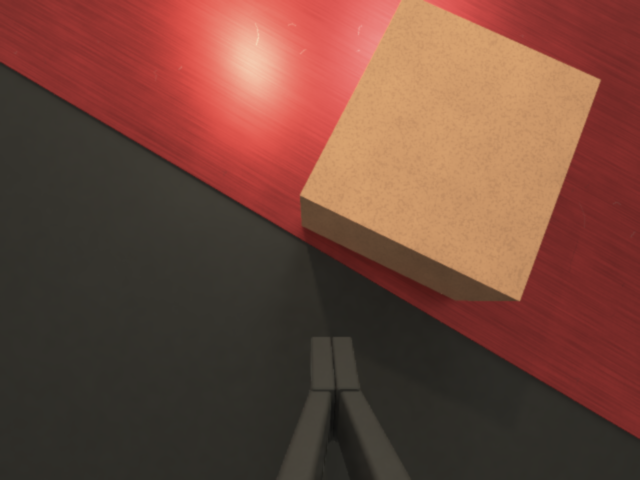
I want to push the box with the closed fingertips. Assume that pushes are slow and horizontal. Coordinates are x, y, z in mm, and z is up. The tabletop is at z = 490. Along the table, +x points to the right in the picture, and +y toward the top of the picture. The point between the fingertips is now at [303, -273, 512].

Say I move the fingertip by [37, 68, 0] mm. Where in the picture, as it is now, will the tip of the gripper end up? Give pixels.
[410, 203]

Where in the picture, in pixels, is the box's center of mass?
[433, 161]

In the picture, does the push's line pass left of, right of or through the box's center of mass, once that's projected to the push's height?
Through it

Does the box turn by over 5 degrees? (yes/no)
no

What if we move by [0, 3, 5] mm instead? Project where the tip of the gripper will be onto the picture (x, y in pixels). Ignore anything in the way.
[330, 356]

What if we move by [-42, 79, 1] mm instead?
[235, 175]

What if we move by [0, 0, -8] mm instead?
[328, 358]

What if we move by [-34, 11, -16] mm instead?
[254, 330]

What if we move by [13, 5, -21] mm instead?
[354, 343]
